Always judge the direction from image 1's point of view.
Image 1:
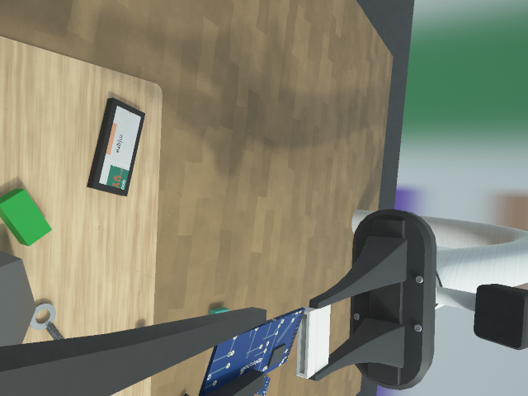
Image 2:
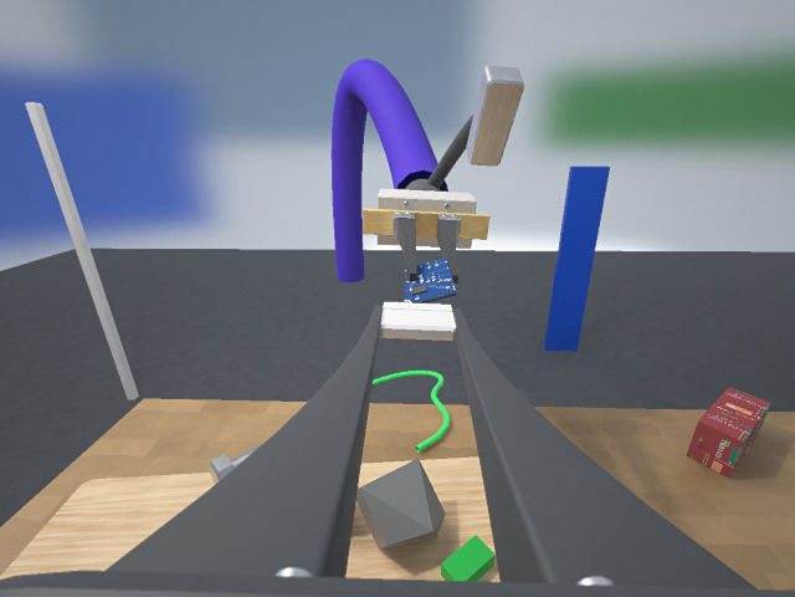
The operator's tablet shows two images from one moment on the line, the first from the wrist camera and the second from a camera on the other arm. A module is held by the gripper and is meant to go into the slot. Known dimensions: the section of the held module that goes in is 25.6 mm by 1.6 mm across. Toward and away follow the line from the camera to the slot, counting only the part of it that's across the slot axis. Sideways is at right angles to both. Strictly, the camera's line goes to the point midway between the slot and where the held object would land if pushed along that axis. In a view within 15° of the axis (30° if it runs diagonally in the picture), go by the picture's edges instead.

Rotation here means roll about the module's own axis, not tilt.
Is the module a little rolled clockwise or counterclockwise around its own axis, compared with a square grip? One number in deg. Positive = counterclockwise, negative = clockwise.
-18.4
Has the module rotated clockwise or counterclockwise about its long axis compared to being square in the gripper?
Clockwise
